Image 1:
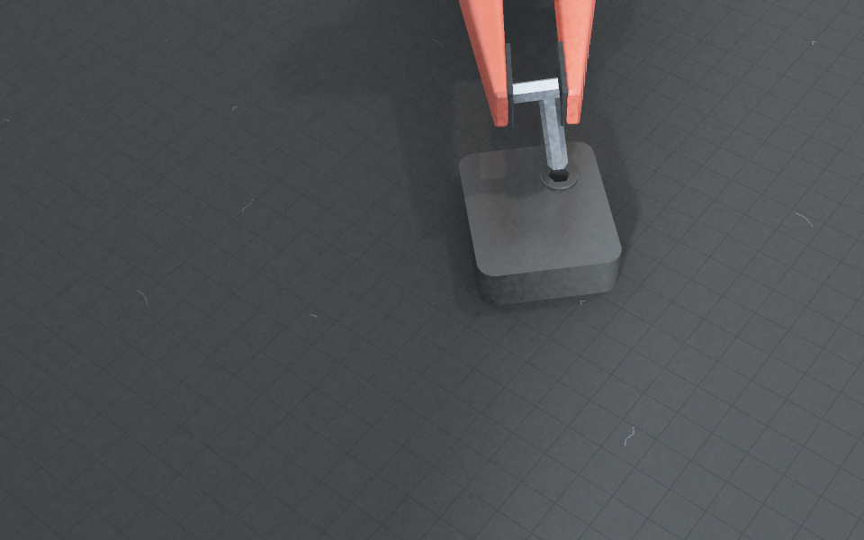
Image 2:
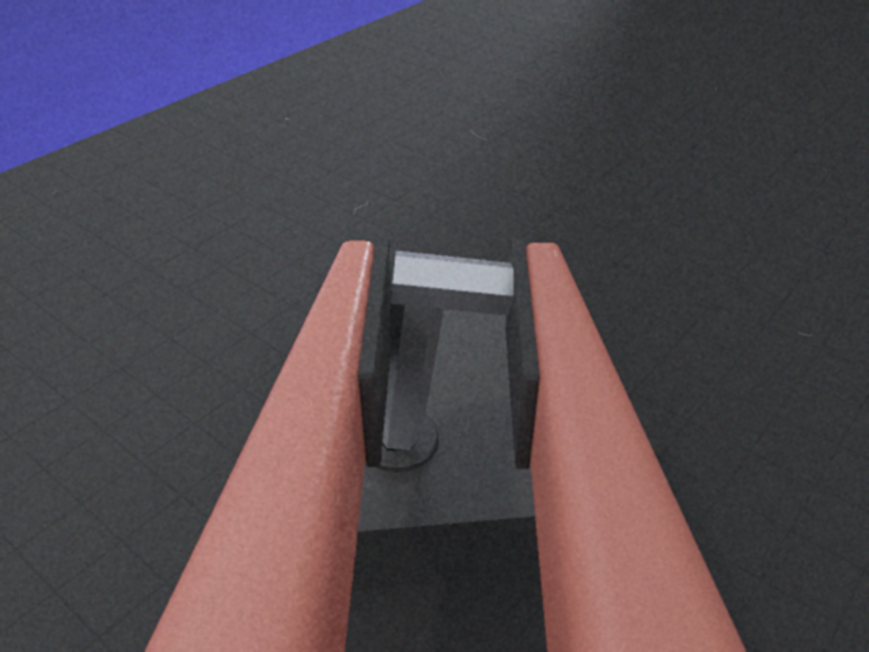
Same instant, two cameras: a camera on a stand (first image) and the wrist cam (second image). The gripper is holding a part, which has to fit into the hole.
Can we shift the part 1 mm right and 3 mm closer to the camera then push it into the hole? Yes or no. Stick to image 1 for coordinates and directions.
No. Tilt the part's rear end 8 degrees right and 4 degrees closer to the camera, pivoting on its lower end. Turn it 7 degrees counterclockwise, as seen from its rear end. Then make that move, and push it straight in.
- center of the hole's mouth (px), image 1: (559, 174)
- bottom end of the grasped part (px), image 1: (558, 164)
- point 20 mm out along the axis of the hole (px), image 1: (560, 138)
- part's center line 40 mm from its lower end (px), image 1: (547, 83)
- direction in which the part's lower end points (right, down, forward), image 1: [0.17, 0.70, 0.70]
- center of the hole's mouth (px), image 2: (398, 434)
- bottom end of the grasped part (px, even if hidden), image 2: (399, 434)
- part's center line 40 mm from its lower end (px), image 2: (423, 267)
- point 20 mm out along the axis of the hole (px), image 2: (394, 354)
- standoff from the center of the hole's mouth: 3 mm
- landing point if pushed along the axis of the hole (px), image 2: (399, 445)
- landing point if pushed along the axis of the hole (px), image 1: (557, 170)
